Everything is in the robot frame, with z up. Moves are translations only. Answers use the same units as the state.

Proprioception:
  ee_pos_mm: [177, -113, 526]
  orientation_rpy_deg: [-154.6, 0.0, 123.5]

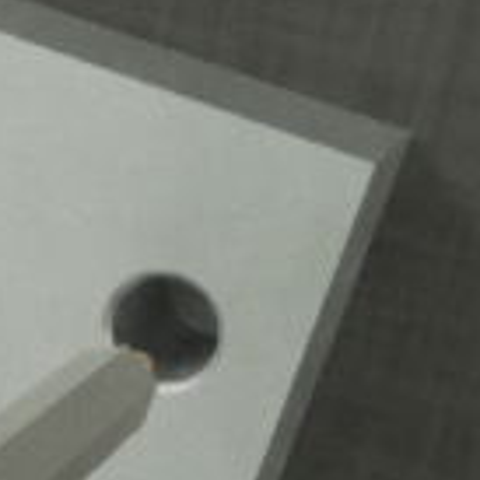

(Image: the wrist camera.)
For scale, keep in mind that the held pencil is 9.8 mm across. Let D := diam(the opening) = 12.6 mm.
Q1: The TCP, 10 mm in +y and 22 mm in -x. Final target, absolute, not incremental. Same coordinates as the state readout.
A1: [155, -103, 526]
